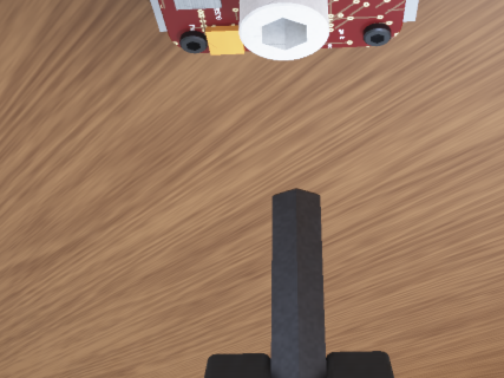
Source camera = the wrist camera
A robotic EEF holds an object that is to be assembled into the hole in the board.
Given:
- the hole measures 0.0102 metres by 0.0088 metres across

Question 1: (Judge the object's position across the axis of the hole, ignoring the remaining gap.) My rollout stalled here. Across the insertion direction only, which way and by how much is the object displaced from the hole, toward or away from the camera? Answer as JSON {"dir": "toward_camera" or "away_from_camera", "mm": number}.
{"dir": "away_from_camera", "mm": 3}
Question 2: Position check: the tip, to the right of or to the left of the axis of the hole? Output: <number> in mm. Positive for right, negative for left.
2
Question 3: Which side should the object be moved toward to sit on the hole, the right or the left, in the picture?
left
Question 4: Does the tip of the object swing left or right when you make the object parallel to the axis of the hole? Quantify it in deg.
0 degrees
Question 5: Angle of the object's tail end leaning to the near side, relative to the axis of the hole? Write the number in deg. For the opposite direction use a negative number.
3
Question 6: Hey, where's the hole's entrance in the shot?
(284, 34)
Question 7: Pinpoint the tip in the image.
(296, 199)
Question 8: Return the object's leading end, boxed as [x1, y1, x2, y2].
[275, 188, 316, 209]
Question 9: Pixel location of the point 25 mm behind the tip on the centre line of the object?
(298, 343)
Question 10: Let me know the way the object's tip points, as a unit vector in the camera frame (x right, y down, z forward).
[0.00, -0.84, 0.55]
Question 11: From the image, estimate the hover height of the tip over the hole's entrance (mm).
34 mm
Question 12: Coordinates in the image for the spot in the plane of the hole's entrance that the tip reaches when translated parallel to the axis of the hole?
(293, 43)
